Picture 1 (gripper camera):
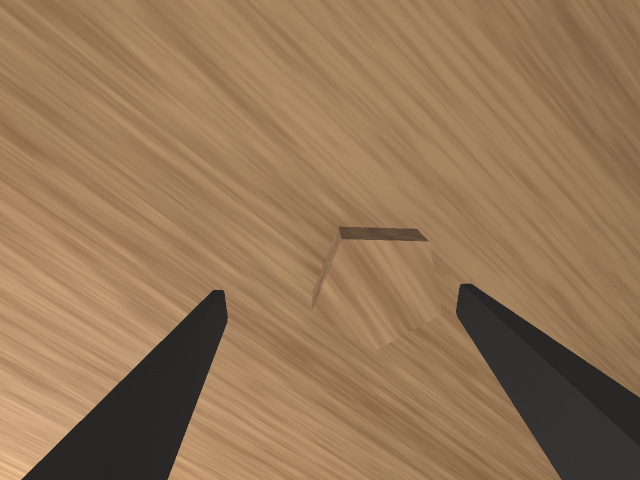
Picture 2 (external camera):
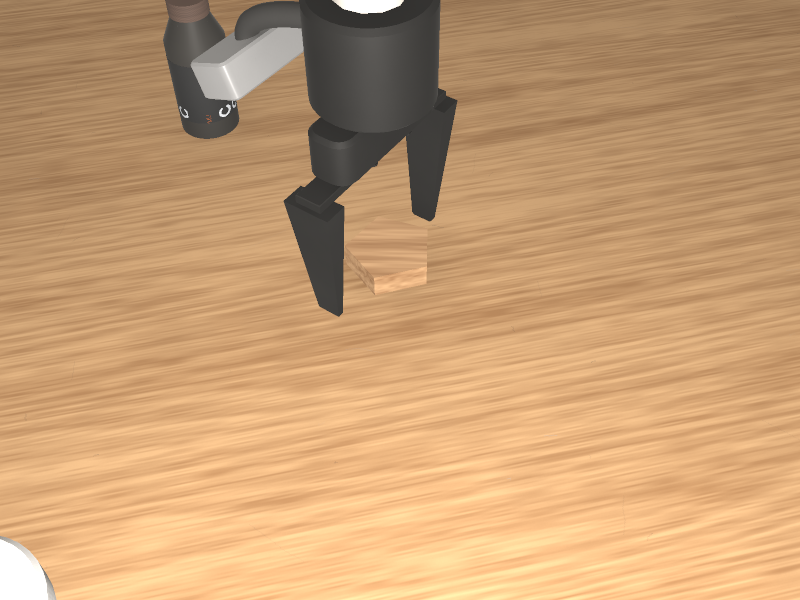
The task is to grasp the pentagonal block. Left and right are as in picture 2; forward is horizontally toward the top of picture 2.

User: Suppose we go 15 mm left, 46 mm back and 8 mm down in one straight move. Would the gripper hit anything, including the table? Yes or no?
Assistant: Yes
